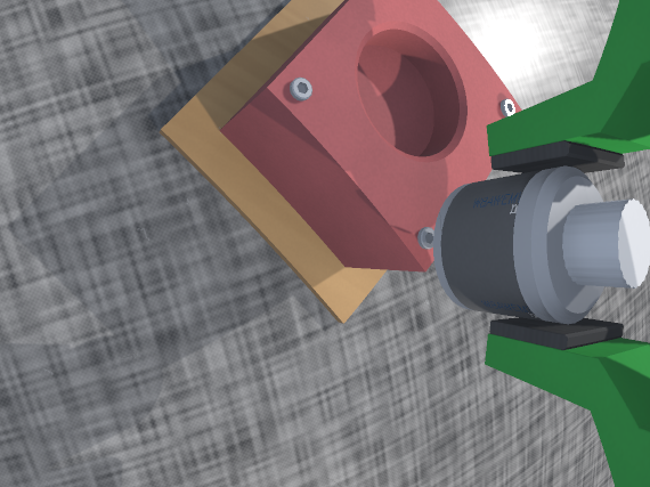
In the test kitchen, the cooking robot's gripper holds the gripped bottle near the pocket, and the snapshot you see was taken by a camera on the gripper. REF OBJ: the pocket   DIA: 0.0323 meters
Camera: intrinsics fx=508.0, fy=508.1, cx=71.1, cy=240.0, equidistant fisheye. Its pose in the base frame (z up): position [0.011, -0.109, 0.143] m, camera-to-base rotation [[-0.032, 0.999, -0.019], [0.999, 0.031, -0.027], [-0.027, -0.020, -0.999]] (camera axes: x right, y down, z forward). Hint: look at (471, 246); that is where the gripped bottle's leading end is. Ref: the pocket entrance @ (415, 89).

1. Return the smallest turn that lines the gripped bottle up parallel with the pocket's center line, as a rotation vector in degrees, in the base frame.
[0, 0, 0]
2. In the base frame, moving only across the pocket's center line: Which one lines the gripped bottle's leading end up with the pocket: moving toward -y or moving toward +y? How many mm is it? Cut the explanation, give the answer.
-y, 6.2 mm
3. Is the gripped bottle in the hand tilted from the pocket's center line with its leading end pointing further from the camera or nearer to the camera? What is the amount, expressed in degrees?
0 degrees
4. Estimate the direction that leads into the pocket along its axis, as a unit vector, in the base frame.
[0.00, 0.00, -1.00]
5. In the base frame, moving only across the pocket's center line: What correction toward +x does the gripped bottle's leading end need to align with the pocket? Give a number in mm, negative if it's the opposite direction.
-37.1
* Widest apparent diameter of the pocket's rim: 135 px
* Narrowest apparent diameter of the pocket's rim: 93 px
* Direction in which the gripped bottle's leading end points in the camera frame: [0.03, 0.02, 1.00]
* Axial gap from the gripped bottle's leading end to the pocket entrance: 10.8 mm
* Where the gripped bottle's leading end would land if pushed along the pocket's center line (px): (442, 247)
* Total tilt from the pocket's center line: 0 degrees
